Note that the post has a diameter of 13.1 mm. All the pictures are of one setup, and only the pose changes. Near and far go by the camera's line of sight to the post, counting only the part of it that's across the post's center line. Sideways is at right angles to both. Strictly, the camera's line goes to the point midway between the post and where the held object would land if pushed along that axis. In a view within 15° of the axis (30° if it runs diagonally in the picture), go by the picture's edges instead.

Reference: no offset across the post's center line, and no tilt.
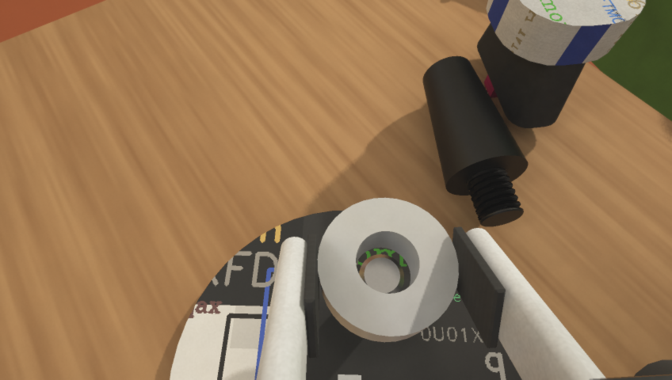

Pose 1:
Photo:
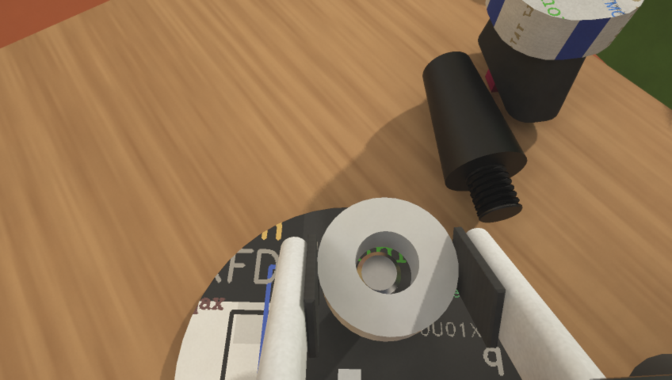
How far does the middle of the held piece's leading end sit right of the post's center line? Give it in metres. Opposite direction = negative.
0.0009

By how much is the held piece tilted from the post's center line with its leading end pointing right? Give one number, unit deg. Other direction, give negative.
0.0

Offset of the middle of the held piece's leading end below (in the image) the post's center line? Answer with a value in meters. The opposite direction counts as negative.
0.0009

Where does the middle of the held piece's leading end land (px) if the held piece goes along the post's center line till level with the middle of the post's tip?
(382, 275)

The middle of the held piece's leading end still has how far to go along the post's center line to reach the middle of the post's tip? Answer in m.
Hard to tell from nearly end-on: roughly 0.0000 to 0.0110 m. A look from the side would settle it.

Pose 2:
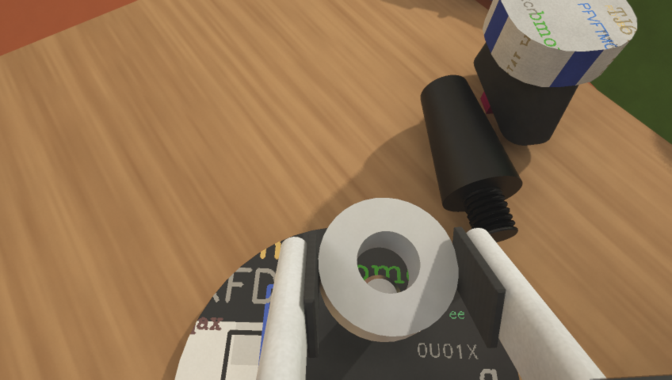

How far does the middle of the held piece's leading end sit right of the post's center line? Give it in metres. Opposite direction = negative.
-0.0002

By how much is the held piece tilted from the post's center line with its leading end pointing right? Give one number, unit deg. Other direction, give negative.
-2.2

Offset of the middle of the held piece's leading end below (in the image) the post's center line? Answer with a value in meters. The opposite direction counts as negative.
-0.0047

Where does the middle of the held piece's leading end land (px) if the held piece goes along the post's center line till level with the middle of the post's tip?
(378, 279)

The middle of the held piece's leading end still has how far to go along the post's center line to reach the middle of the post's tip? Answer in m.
Hard to tell from nearly end-on: roughly 0.0030 to 0.0160 m. A look from the side would settle it.

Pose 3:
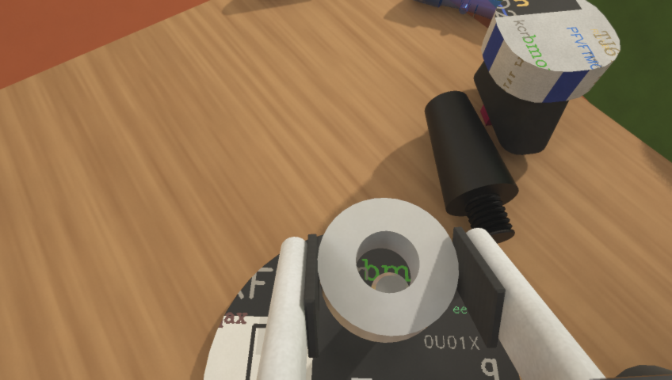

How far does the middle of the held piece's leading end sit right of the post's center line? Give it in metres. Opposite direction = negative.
-0.0049

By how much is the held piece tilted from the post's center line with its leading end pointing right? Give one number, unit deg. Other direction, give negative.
0.1

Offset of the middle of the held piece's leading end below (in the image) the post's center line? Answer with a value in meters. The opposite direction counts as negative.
0.0002

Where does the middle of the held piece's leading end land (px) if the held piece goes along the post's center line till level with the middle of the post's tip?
(376, 291)

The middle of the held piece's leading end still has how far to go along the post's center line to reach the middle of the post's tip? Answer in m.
Hard to tell from nearly end-on: roughly 0.0160 to 0.0310 m. A look from the side would settle it.

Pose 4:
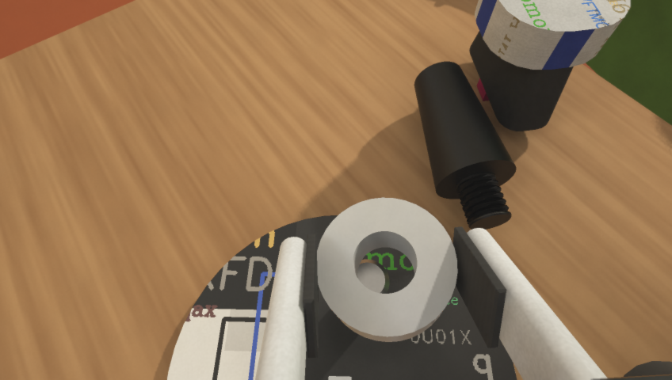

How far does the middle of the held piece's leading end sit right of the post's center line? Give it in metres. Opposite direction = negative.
0.0051

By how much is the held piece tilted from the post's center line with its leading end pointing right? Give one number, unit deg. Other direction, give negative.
5.8

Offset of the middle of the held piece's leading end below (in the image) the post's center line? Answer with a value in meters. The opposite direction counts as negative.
-0.0004

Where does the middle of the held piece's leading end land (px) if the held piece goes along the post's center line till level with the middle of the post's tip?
(384, 277)

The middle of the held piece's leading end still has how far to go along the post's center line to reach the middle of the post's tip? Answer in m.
Hard to tell from nearly end-on: roughly 0.0010 to 0.0140 m. A look from the side would settle it.

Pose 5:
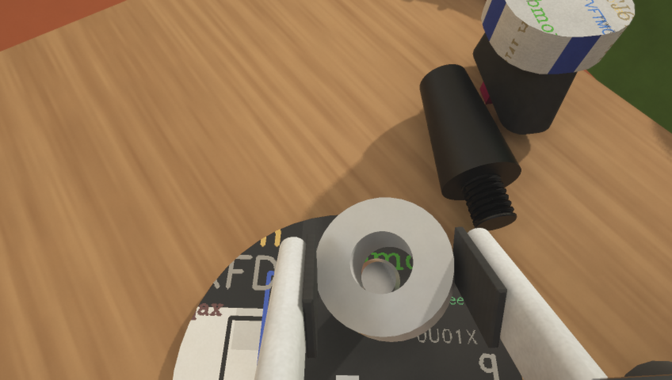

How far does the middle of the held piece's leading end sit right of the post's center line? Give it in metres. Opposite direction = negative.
0.0022

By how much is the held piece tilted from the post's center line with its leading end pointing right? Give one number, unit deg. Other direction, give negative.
13.4

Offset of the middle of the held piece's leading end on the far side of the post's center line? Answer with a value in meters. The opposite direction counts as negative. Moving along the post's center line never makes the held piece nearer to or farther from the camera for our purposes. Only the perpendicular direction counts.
0.0011

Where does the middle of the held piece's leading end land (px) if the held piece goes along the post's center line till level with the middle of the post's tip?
(387, 278)

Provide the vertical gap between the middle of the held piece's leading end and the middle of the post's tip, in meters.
0.0048 m

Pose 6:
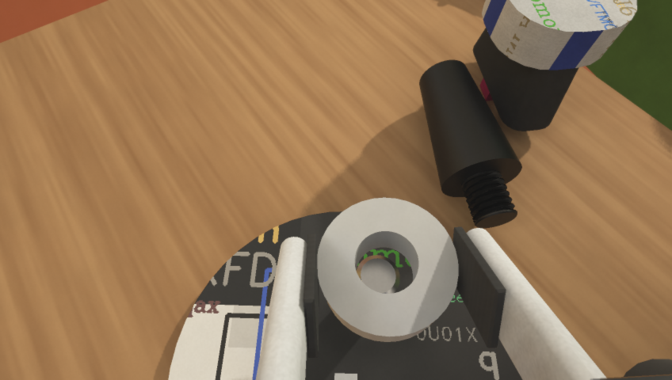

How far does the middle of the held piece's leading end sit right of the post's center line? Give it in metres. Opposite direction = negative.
0.0015

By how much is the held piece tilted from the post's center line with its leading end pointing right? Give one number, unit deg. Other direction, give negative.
3.6

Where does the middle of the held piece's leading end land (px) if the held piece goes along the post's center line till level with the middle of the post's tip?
(383, 276)

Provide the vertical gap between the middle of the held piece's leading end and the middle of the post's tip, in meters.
0.0024 m

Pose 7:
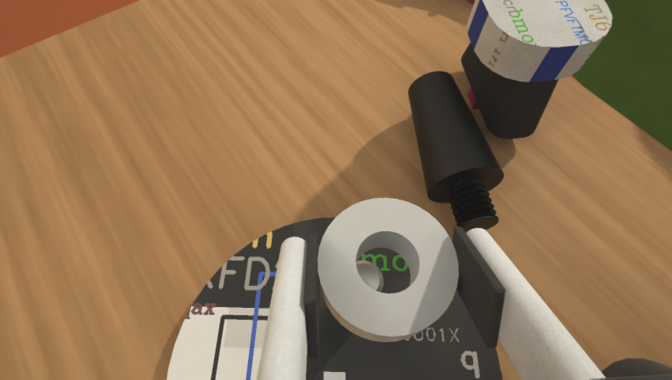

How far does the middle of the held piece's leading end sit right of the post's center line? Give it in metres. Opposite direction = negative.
0.0049

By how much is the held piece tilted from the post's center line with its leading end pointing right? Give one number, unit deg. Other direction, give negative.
0.0

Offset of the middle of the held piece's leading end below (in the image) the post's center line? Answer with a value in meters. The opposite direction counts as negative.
0.0011

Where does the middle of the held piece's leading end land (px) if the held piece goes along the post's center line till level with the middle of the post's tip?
(378, 283)

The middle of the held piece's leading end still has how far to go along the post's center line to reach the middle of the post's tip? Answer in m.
Hard to tell from nearly end-on: roughly 0.0070 to 0.0200 m. A look from the side would settle it.
